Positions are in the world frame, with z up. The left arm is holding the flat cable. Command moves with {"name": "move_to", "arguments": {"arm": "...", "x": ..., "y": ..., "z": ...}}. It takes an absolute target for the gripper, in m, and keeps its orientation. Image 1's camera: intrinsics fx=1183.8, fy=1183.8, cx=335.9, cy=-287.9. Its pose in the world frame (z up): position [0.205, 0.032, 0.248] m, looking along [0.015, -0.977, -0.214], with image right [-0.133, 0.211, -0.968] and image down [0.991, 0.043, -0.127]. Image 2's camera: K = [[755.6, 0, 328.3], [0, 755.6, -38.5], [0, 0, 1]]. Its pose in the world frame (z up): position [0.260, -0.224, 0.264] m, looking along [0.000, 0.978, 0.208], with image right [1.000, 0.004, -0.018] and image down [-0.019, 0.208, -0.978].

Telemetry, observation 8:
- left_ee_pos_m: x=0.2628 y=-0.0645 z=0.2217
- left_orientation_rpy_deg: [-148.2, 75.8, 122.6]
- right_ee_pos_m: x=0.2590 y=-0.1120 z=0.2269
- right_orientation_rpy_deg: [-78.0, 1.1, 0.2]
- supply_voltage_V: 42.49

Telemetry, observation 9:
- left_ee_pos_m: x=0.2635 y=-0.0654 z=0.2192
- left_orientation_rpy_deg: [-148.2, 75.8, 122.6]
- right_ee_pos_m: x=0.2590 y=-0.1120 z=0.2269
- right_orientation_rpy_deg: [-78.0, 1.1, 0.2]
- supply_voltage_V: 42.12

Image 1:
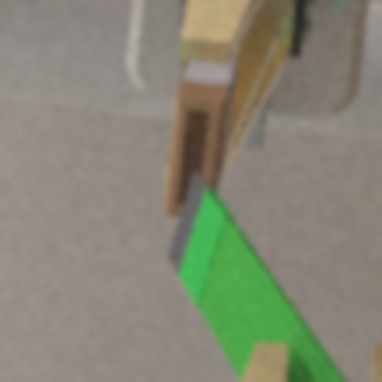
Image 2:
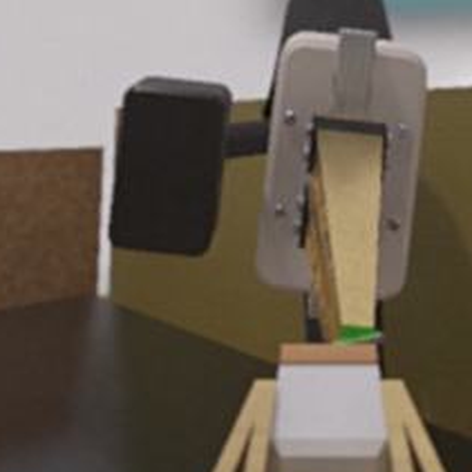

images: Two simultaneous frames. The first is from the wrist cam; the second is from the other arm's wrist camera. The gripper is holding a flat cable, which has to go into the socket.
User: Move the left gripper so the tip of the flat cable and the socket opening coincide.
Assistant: {"name": "move_to", "arguments": {"arm": "left", "x": 0.2594, "y": -0.0705, "z": 0.2183}}
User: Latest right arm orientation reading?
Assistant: [-78.0, 1.1, 0.2]
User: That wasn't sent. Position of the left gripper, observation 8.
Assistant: x=0.2628 y=-0.0645 z=0.2217
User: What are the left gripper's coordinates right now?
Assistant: x=0.2635 y=-0.0654 z=0.2192
